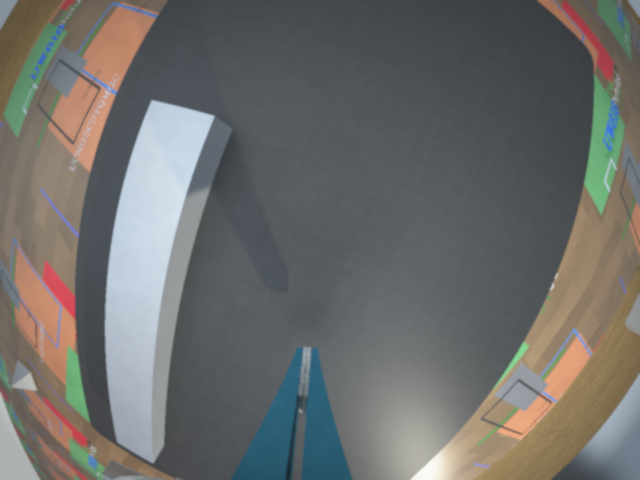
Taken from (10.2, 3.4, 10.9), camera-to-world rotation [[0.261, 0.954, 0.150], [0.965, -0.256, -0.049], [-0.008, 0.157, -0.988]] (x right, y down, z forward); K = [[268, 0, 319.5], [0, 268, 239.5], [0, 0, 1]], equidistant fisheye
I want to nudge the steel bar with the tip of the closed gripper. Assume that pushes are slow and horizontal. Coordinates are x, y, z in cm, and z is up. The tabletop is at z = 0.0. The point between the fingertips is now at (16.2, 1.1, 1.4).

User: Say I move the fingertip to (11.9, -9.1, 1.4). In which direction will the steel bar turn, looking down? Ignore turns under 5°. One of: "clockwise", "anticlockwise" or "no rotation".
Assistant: anticlockwise

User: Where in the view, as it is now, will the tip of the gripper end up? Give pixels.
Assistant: (98, 303)
